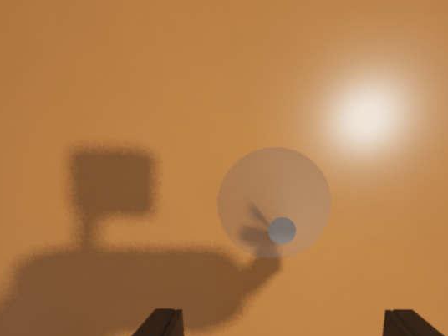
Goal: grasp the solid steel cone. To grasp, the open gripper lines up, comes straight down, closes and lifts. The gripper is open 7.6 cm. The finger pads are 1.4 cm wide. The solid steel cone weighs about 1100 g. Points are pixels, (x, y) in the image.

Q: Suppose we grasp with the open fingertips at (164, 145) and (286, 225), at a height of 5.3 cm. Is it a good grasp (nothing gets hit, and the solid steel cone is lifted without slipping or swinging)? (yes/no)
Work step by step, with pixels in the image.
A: Way in: a finger hits the solid steel cone at (295, 225).
Answer: no
